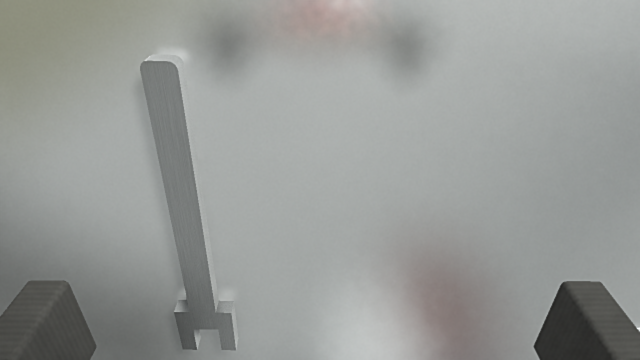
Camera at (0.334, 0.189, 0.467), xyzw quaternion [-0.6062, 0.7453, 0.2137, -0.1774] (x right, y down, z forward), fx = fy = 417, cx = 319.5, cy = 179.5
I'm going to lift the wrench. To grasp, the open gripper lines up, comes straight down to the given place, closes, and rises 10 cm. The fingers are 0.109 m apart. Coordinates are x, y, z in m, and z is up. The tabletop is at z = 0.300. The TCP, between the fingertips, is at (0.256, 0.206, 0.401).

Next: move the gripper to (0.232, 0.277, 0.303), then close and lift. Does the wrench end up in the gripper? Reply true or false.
true

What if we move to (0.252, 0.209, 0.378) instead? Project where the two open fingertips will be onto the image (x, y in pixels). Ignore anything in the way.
(120, 261) and (496, 261)
